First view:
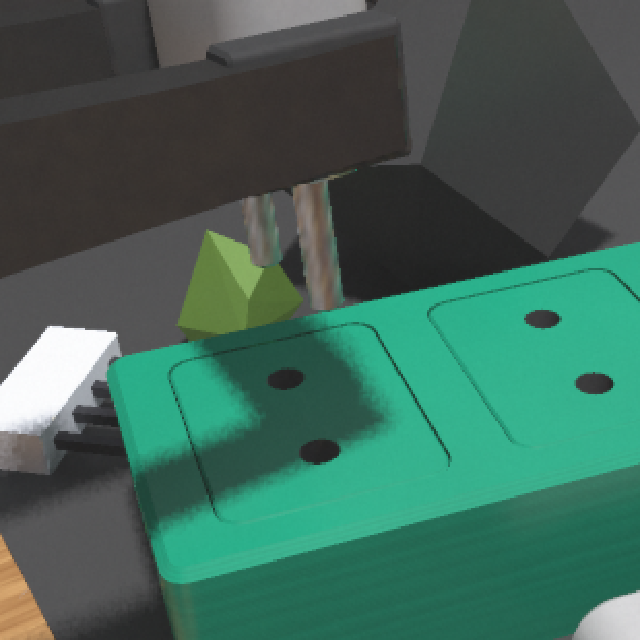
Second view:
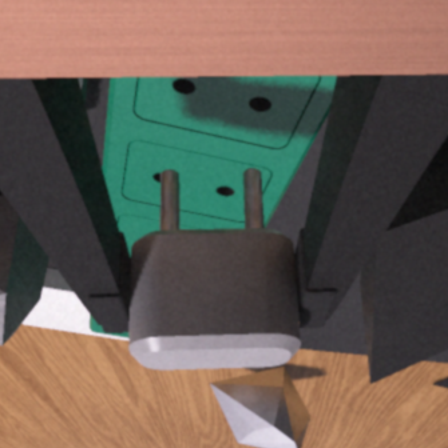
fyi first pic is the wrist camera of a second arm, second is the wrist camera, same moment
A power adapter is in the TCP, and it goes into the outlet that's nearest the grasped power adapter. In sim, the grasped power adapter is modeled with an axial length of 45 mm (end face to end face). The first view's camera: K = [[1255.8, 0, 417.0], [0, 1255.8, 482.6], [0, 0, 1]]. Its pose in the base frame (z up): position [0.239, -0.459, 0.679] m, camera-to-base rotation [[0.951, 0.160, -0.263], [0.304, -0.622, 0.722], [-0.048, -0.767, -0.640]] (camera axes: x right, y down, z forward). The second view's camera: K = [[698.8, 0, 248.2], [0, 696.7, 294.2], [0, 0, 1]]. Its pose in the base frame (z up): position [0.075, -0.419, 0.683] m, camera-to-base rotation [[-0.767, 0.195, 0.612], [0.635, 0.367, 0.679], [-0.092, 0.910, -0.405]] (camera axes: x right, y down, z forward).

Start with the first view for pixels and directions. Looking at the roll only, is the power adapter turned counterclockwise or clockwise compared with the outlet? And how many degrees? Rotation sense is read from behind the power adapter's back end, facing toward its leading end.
11° counterclockwise
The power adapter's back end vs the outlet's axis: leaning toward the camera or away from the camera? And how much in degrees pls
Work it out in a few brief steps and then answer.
If it were straight, the power adapter would be seen about 60° from end-on
It's seen about 67° from end-on
Its back end leans 67 - 60 = 7° away from the camera, so its leading end points toward the camera
So: 7° away
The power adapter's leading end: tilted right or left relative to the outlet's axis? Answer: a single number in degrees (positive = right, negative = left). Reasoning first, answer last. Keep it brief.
Leading end at [295, 283]
30 mm back along its center line: [260, 55]
If it were straight, that would be at [267, 65]
The difference has a component of 6.3 px left
At about 8.34 px/mm, that's 6.3 / 8.34 = 0.8 mm
Its back end leans asin(0.8 / 30) = 2° that way, so its leading end points right
So: 2
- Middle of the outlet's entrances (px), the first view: [302, 413]
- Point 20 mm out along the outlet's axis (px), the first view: [286, 294]
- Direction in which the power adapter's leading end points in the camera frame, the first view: [0.09, 0.84, 0.53]
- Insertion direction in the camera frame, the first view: [0.05, 0.77, 0.64]
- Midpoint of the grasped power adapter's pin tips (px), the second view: [211, 172]
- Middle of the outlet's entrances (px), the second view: [222, 95]
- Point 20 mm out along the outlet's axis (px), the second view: [213, 164]
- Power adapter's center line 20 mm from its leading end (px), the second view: [212, 249]
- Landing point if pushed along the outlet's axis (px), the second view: [221, 99]
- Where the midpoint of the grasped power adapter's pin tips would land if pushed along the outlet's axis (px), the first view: [311, 411]
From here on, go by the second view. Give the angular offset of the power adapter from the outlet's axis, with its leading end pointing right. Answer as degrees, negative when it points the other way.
-8
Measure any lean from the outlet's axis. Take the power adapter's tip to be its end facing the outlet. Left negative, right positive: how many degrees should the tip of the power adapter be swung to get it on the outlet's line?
8°
